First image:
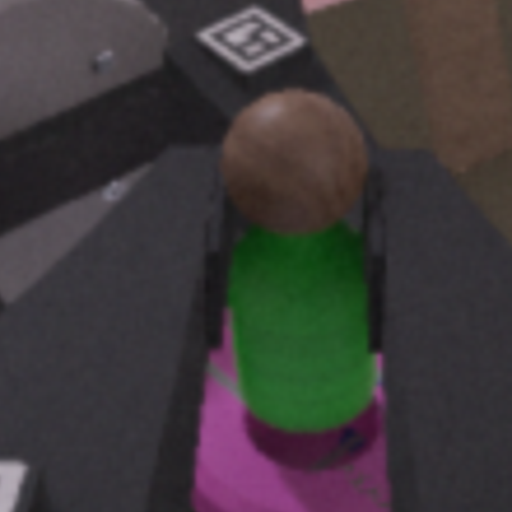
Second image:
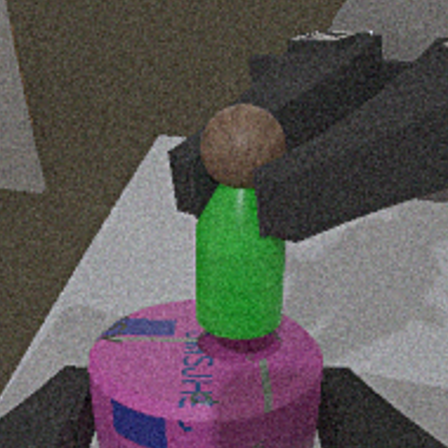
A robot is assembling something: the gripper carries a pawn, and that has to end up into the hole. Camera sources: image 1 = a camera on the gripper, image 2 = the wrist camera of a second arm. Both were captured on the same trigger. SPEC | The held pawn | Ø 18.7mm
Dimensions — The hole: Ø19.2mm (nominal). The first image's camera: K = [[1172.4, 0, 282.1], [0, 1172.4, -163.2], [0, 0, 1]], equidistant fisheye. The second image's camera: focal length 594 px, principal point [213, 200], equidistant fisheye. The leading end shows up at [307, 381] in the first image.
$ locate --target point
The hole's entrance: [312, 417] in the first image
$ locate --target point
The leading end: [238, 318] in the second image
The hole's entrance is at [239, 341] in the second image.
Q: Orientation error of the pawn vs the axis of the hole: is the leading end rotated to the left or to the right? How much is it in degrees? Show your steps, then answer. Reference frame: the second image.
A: Leading end at [238, 318]
30 mm back along its center line: [242, 186]
If it were straight, that would be at [240, 184]
The difference has a component of 1.8 px to the right
At about 4.99 px/mm, that's 1.8 / 4.99 = 0.4 mm
Its tail end leans asin(0.4 / 30) = 1° that way, so its leading end points to the left
=> 1 degree left

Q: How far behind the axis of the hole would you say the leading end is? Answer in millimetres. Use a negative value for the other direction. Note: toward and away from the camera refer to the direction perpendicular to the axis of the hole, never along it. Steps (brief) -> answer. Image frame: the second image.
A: The second image: leading end at [238, 318], hole at [239, 341]
The first image: leading end at [307, 381], hole at [312, 417]
Let g be the gap along the axis, d the offset away from the second image's camera, and s the offset to the right in the second image
s ≈ -0.2 mm
In the second image it looks 5.0 mm out along the axis: 0.88 g + 0.48 d = 5.0
In the first image it looks 5.0 mm out along the axis: 0.62 g - 0.6 d - 0.51 s = 5.0
Solving: g = 6.5 mm, d = -1.5 mm
=> -1.5

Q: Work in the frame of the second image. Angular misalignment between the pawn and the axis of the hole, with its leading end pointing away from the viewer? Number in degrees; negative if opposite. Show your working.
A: If it were straight, the pawn would be seen about 63° from end-on
It's seen about 60° from end-on
Its tail end leans 63 - 60 = 3° toward the viewer, so its leading end points away from the viewer
=> +3
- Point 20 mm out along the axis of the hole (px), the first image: [314, 321]
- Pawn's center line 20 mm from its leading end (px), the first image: [301, 275]
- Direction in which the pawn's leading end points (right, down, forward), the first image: [0.05, 0.93, 0.37]
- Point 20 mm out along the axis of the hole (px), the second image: [240, 258]
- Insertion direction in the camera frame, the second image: [0.00, 0.97, 0.26]
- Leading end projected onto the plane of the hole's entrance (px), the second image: [238, 344]
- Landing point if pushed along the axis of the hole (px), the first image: [307, 410]
